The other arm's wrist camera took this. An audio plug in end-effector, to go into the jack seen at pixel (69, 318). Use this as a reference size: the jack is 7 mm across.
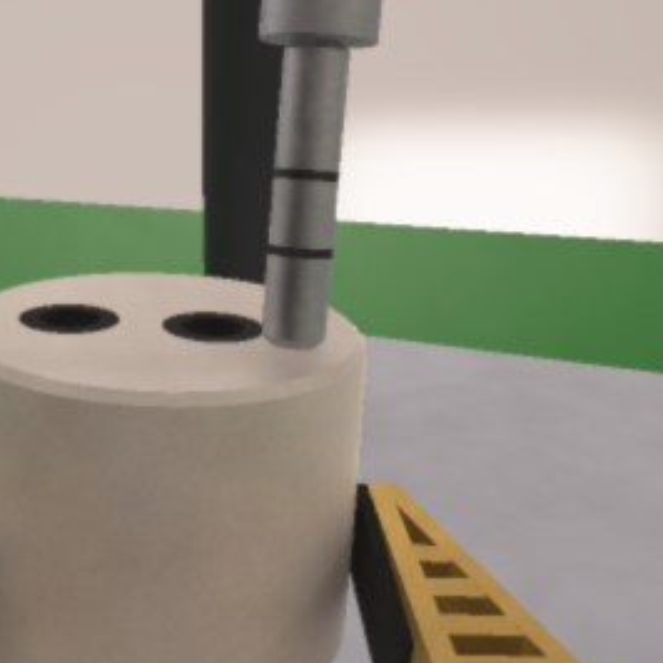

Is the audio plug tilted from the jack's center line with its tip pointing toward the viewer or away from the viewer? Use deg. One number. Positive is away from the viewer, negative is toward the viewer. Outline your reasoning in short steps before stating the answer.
If it were straight, the audio plug would be seen about 72° from end-on
It's seen about 80° from end-on
Its tail end leans 80 - 72 = 8° away from the viewer, so its tip points toward the viewer
Final answer: -8

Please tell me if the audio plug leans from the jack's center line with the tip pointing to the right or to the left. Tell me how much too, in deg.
2° left

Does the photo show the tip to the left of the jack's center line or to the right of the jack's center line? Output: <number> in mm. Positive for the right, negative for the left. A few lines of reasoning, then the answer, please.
Tip at [292, 345], jack at [69, 318]
Gap along the axis ≈ 1.8 mm
Pushed straight in, it lands at [291, 362]
Its miss has a component of 222.7 px to the right
Scale that way ≈ 9.4 px/mm
Offset = 222.7 / 9.4 = 23.7 mm
Final answer: 23.7

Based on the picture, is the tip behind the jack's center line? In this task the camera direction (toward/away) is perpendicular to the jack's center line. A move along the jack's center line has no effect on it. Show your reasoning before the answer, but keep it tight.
Tip at [292, 345], jack at [69, 318]
Gap along the axis ≈ 1.8 mm
Pushed straight in, it lands at [291, 362]
Its miss has a component of 35.1 px toward the viewer
Scale that way ≈ 2.9 px/mm
Offset = 35.1 / 2.9 = 12.1 mm
Final answer: No
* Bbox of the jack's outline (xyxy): [38, 309, 100, 327]
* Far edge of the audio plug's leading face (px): [289, 341]
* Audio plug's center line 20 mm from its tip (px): [309, 144]
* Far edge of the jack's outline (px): [72, 309]
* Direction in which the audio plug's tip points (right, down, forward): [-0.07, 0.99, 0.08]
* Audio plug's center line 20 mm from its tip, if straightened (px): [304, 145]
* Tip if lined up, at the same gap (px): [69, 303]
